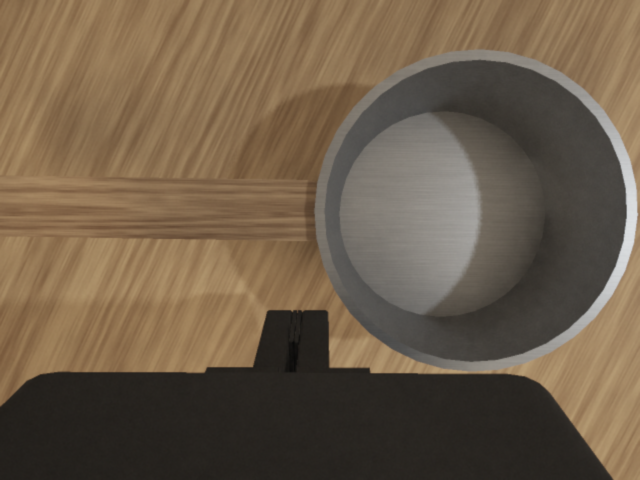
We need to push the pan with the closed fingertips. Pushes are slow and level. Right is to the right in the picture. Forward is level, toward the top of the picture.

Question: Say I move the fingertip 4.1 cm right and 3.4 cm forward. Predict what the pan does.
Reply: It slides along with almost no turn.
